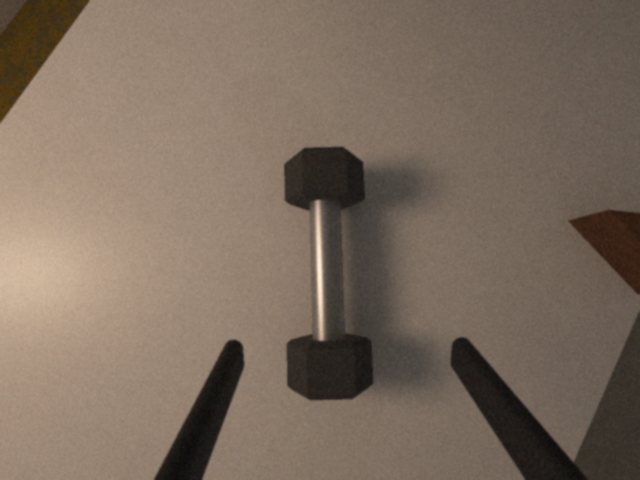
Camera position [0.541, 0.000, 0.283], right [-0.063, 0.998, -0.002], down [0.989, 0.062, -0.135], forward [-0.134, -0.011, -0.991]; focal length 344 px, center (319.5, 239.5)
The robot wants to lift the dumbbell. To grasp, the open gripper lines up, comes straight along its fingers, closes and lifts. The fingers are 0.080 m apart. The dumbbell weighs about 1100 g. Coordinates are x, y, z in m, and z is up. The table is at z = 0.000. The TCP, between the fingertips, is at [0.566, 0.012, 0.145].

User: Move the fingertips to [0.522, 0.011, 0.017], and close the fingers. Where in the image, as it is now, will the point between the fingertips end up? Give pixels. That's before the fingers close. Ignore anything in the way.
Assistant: [336, 262]

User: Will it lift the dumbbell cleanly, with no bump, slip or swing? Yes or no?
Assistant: Yes

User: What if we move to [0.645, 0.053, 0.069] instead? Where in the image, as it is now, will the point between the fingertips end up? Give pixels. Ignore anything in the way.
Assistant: [401, 474]

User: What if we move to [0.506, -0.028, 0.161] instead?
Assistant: [250, 185]

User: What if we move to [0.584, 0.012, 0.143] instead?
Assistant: [344, 401]

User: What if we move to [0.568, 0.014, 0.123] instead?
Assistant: [347, 347]

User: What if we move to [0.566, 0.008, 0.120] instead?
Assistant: [335, 342]

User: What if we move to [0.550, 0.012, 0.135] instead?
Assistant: [347, 308]

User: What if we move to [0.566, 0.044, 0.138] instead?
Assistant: [424, 355]
